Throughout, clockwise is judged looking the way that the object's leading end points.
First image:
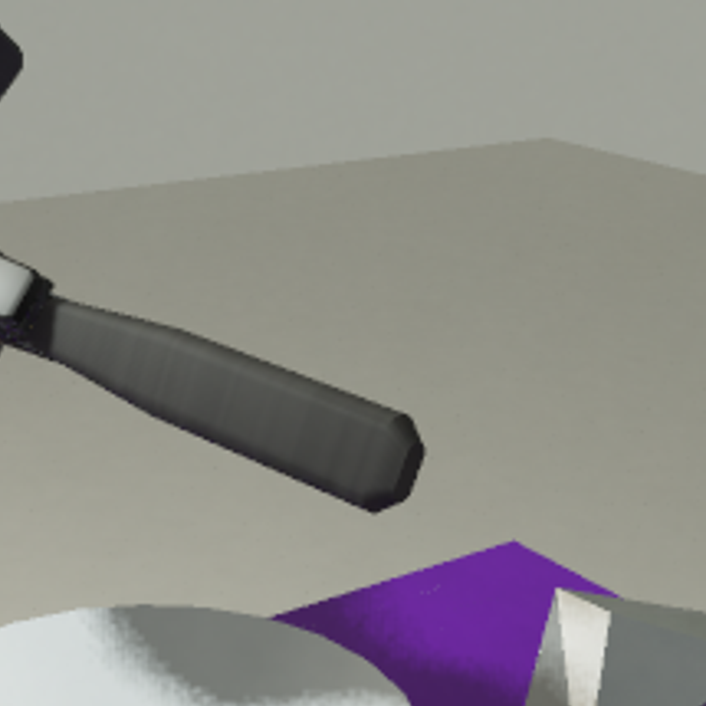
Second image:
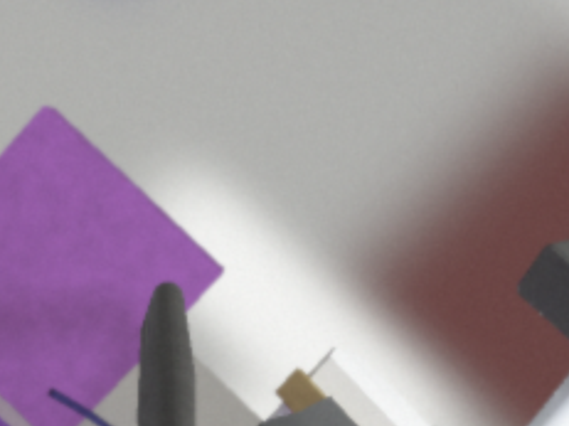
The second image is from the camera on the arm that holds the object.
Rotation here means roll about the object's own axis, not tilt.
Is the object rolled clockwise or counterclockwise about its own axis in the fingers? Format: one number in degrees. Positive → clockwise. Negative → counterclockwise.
17
